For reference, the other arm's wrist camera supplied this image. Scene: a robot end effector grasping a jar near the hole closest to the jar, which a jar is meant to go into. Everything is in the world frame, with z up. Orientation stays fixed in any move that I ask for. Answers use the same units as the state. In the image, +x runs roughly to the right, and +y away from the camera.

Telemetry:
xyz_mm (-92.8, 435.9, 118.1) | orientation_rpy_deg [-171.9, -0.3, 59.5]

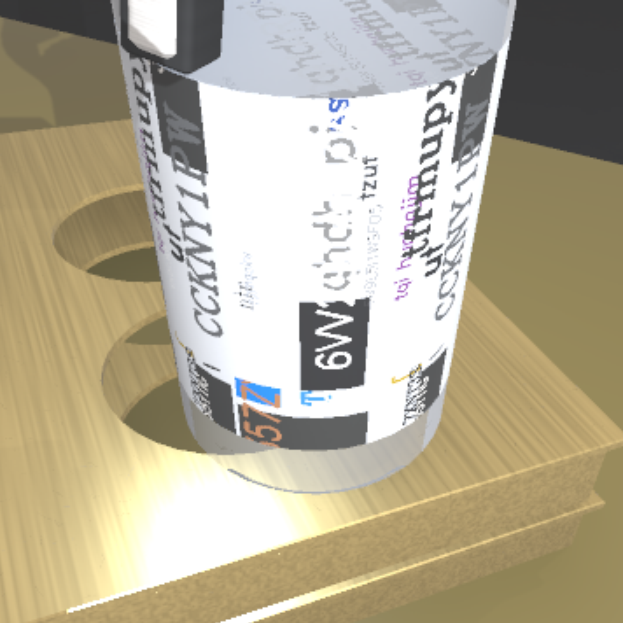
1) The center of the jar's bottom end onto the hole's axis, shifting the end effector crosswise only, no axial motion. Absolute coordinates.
(-110.8, 452.3, 118.1)
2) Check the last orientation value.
[-171.9, -0.3, 59.5]
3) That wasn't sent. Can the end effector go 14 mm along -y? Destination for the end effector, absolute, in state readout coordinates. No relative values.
(-92.8, 421.9, 118.1)
